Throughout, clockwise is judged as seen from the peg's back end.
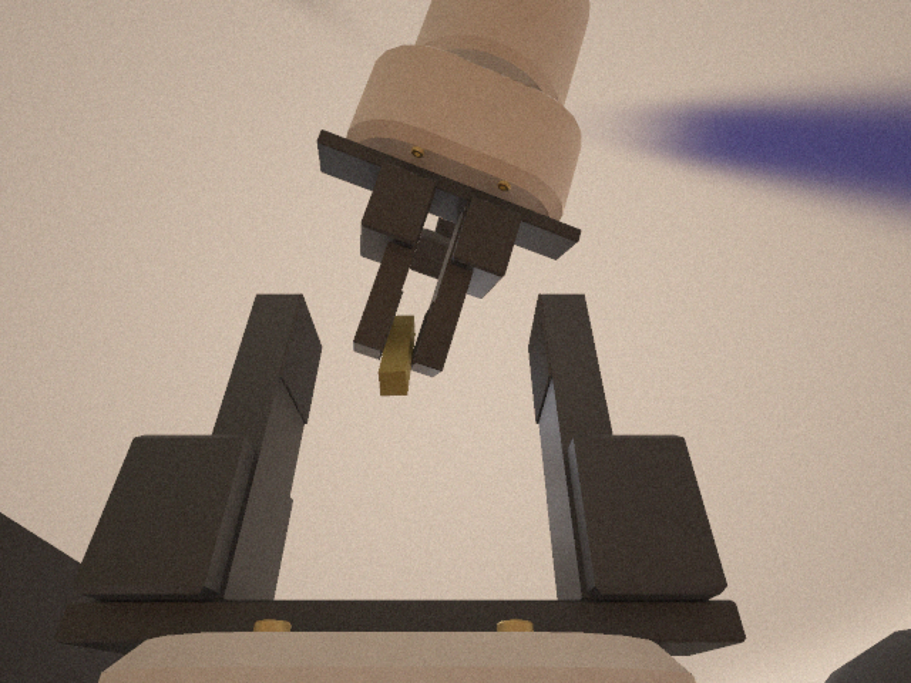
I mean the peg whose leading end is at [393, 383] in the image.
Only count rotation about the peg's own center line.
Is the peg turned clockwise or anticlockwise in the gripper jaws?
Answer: clockwise

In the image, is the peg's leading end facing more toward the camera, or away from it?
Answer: toward

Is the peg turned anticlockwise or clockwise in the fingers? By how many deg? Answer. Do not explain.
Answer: clockwise, 22 deg
